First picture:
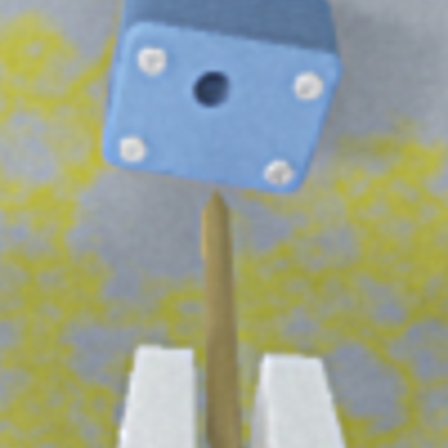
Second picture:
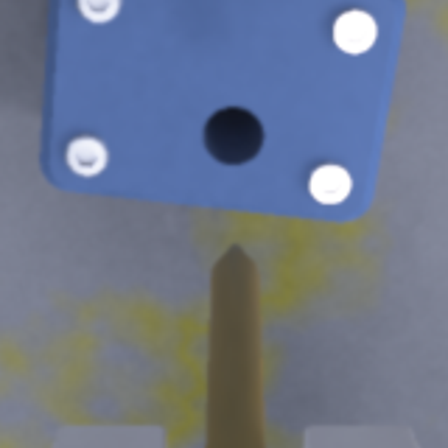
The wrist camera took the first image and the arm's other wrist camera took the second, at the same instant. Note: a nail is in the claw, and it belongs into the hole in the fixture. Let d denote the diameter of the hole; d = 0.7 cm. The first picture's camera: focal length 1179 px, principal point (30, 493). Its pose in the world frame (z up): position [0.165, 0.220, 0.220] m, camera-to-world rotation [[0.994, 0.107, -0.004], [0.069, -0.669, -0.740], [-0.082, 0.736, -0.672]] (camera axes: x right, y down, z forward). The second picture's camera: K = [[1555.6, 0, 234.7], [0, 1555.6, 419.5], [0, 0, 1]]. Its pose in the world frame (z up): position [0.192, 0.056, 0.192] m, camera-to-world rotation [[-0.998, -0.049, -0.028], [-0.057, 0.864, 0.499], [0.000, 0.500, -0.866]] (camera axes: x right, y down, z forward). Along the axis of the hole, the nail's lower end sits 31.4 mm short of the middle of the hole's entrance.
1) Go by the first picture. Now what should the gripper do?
It's lined up and straight, so push it straight in.
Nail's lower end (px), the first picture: (215, 189)
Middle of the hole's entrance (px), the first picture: (212, 89)
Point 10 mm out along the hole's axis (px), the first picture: (213, 118)
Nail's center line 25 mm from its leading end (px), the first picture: (218, 287)
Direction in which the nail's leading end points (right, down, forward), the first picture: [0.08, -0.74, 0.67]
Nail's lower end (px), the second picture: (235, 246)
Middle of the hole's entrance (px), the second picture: (233, 136)
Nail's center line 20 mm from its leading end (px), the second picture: (235, 341)
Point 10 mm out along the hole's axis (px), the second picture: (233, 168)
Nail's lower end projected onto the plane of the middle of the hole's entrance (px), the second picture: (235, 134)
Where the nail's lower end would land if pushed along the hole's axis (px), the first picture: (211, 90)
